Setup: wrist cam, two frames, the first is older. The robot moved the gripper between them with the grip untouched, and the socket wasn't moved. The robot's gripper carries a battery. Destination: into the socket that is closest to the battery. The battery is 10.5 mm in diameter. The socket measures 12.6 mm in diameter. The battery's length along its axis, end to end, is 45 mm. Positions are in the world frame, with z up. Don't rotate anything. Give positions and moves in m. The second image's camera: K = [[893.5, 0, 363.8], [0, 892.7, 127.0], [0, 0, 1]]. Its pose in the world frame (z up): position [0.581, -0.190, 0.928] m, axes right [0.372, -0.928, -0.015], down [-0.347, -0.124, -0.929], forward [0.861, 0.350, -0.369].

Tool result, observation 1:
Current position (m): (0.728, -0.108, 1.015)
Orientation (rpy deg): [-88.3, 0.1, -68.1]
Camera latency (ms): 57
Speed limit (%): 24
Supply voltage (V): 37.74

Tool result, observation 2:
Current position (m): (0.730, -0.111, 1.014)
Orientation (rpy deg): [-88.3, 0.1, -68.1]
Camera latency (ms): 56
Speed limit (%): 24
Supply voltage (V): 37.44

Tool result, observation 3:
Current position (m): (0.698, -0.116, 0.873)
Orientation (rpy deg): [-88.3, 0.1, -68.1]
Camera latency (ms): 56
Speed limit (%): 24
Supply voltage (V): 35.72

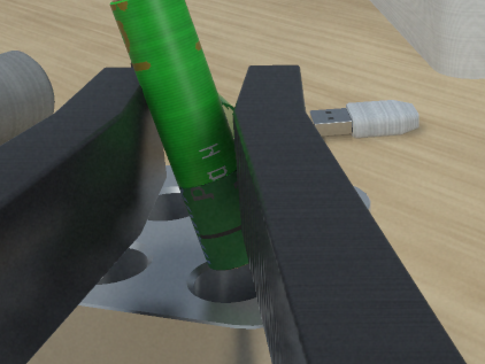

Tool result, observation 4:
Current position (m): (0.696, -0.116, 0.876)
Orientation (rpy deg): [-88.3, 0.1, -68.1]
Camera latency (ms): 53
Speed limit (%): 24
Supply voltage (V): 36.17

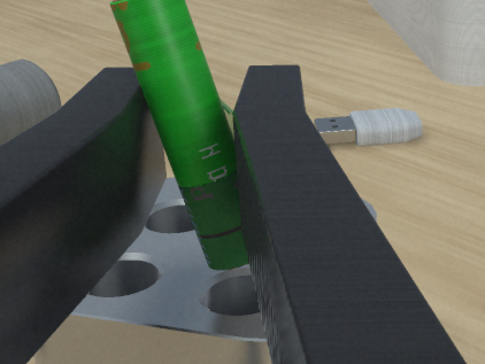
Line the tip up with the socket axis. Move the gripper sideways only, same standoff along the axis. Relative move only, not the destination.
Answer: (0.000, 0.000, 0.000)

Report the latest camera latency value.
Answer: 53 ms

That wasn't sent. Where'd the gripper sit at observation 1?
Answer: (0.728, -0.108, 1.015)
